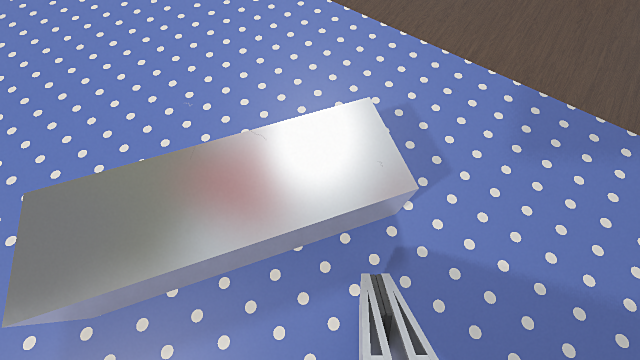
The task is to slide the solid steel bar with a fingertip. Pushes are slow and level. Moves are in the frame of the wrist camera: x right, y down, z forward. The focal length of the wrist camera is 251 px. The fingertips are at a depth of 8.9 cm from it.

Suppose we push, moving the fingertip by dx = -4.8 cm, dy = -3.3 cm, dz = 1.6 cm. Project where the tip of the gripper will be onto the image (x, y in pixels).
(250, 194)

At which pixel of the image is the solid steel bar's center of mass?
(234, 204)

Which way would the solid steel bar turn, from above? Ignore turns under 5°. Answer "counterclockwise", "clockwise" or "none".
counterclockwise
